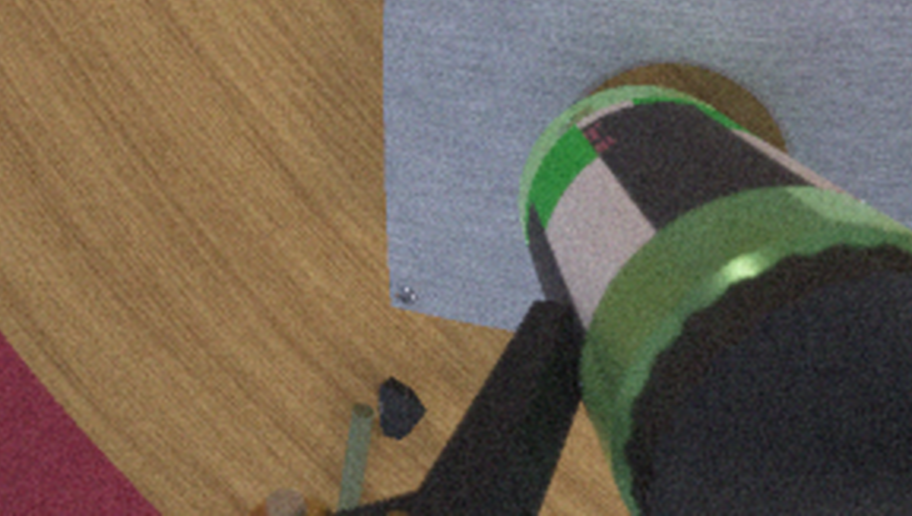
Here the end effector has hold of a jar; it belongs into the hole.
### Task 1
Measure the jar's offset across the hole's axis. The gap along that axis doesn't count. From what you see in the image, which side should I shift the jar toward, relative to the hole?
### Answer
The right
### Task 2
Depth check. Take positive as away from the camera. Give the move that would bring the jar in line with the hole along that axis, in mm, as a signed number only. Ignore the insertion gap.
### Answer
-2.4
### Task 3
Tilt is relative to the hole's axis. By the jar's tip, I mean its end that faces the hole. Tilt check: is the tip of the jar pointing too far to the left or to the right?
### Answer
left
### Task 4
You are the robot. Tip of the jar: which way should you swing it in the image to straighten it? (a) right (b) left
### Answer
a
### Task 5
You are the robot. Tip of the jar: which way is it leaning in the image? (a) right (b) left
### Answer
b
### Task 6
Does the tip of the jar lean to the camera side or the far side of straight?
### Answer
It leans to the far side, by 14°.
